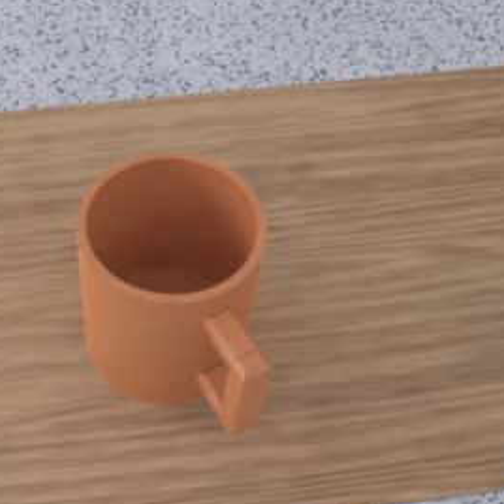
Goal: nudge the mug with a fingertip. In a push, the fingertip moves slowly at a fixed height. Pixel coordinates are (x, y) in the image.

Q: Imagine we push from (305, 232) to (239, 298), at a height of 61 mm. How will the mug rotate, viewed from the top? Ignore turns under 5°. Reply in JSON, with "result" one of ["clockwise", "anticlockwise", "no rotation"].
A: {"result": "clockwise"}
